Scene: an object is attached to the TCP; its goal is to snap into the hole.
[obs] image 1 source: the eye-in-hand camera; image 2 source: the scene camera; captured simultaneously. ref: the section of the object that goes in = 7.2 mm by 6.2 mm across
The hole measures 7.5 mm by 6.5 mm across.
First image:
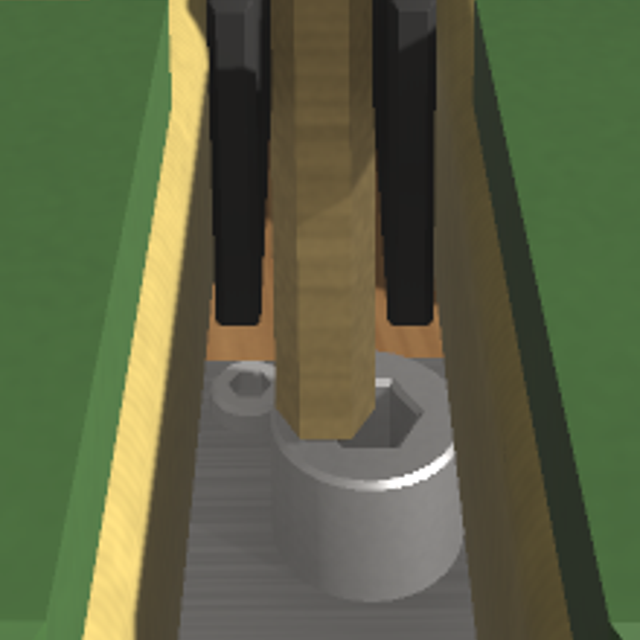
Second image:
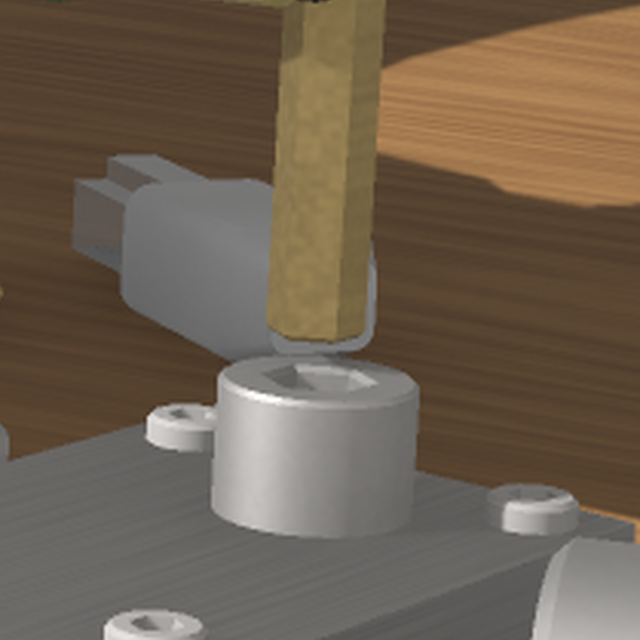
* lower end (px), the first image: [325, 412]
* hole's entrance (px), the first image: [367, 411]
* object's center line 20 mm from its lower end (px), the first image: [322, 162]
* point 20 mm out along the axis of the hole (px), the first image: [366, 169]
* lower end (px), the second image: [315, 334]
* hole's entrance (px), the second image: [319, 378]
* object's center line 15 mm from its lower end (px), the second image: [327, 129]
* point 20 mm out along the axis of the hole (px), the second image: [335, 101]
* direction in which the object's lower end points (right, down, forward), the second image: [-0.06, 0.98, 0.19]
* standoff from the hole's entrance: 2.2 mm
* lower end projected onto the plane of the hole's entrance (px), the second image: [313, 364]
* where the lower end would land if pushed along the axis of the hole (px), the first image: [325, 439]
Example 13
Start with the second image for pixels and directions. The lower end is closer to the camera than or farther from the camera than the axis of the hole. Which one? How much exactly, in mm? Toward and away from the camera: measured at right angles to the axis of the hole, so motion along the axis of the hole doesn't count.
4.2 mm farther
